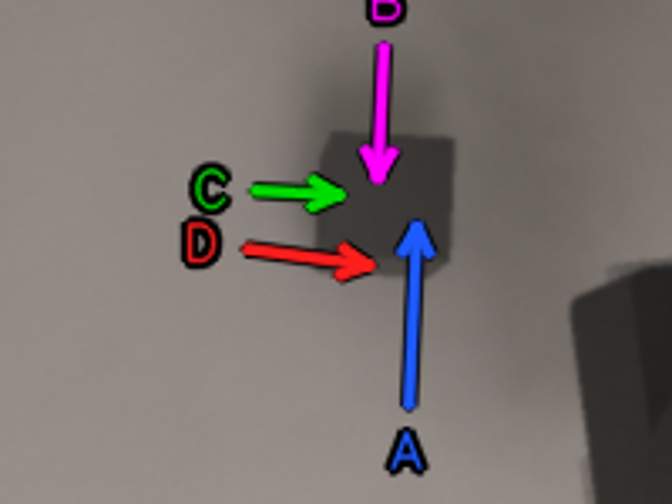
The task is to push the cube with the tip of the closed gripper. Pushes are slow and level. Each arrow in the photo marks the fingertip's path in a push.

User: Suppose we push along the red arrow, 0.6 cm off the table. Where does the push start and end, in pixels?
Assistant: From [247, 249] to [368, 265]

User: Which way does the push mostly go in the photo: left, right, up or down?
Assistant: right

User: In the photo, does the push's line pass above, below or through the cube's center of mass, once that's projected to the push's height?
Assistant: Below it

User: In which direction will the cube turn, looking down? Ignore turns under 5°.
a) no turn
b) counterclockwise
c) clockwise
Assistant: b
